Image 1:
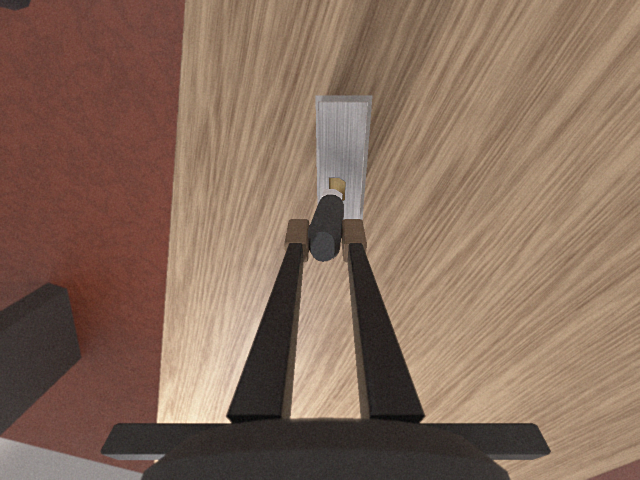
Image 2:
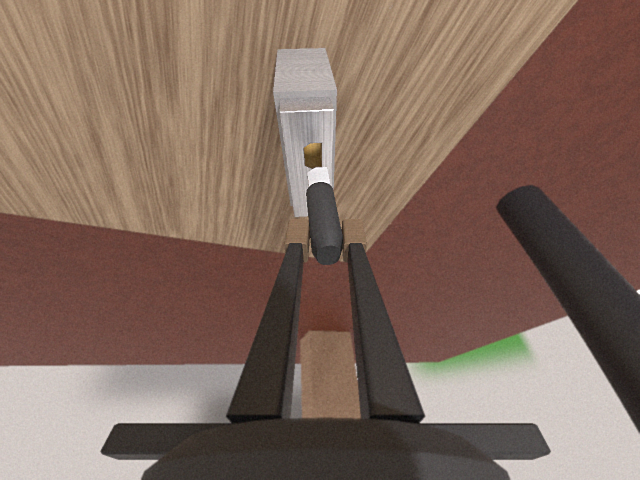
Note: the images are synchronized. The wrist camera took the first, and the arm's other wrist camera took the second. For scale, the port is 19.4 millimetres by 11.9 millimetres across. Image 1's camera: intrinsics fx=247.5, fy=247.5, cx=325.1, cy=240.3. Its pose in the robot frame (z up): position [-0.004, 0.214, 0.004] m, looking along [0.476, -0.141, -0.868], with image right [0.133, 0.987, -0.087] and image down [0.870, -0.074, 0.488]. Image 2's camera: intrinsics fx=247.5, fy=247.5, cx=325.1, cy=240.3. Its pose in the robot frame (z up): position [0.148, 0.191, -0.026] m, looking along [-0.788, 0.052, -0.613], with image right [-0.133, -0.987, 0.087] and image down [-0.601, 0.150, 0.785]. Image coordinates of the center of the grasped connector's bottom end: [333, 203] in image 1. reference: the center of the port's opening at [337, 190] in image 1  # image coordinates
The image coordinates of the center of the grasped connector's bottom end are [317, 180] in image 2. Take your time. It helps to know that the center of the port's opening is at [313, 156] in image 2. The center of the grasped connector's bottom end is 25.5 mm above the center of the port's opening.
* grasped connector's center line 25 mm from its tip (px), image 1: [329, 219]
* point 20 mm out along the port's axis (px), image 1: [335, 200]
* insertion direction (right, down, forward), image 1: [0.09, -0.49, 0.87]
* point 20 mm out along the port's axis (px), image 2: [314, 175]
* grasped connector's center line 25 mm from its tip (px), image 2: [321, 209]
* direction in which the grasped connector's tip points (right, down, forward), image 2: [-0.11, -0.78, 0.61]
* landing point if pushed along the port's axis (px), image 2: [314, 156]
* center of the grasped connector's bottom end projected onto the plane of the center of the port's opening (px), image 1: [335, 190]

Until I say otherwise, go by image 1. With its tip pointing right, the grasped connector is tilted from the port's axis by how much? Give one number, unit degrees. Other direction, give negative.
2

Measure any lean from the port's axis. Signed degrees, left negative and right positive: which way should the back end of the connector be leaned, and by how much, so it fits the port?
+2°

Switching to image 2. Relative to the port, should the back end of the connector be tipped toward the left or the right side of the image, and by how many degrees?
Toward the left side, 2 degrees
